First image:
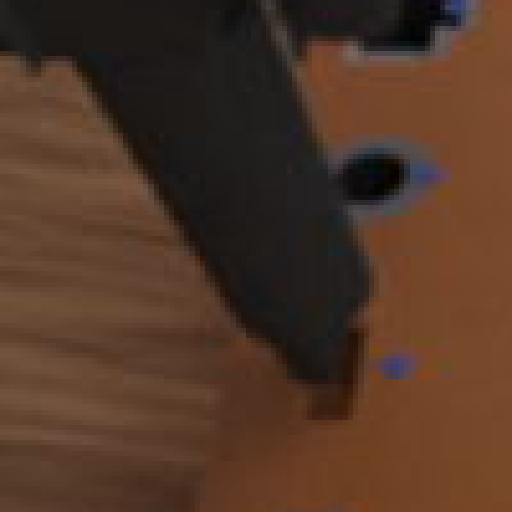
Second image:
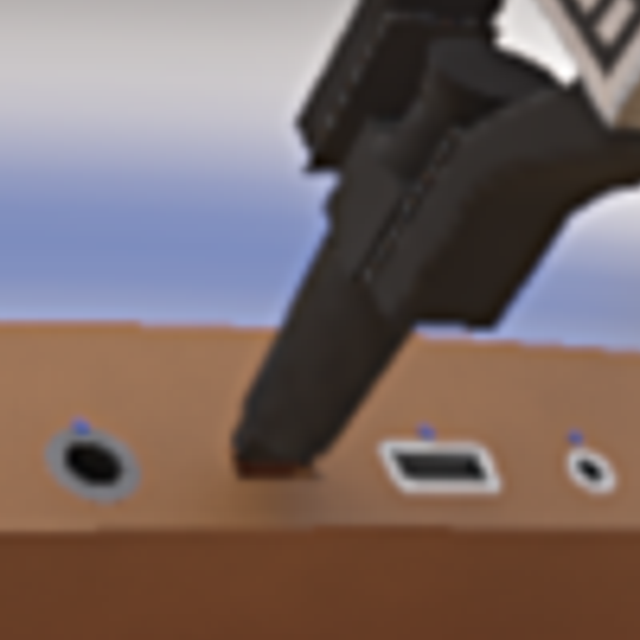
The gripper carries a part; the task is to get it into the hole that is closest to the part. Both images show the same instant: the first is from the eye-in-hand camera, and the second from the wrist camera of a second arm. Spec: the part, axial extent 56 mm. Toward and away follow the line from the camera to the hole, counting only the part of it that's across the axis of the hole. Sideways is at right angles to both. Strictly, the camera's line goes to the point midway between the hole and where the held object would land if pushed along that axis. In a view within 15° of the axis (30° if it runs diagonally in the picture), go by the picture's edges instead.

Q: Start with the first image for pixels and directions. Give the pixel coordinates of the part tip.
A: (327, 341)

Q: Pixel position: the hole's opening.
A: (334, 370)

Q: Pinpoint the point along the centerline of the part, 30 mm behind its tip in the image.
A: (165, 23)

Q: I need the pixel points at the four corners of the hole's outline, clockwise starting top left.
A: (321, 325), (363, 324), (346, 417), (303, 418)

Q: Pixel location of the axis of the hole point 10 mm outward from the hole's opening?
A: (288, 282)

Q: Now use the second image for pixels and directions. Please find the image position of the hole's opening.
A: (274, 464)

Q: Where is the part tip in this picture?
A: (270, 453)

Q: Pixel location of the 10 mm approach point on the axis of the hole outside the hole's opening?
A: (311, 404)

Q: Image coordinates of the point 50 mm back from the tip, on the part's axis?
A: (470, 118)

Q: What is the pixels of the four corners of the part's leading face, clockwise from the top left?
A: (229, 440), (304, 445), (311, 466), (236, 461)

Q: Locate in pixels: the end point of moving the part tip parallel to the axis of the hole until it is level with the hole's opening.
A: (263, 464)

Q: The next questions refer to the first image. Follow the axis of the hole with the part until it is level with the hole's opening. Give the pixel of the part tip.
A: (335, 357)

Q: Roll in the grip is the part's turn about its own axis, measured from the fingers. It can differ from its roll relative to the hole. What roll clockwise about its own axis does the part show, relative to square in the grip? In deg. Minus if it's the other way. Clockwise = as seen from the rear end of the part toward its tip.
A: 4

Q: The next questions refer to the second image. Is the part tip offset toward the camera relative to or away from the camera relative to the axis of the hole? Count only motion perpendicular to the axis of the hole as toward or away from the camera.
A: Toward

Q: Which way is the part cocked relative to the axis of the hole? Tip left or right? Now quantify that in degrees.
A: Right, 1°

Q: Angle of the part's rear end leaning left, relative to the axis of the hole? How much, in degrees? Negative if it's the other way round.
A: 1

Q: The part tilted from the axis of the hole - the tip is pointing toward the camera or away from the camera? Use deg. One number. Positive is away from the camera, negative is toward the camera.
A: 1

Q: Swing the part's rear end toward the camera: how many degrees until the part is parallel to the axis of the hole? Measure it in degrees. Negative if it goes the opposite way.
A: -1

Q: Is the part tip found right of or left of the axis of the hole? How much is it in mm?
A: Left, 1.0 mm
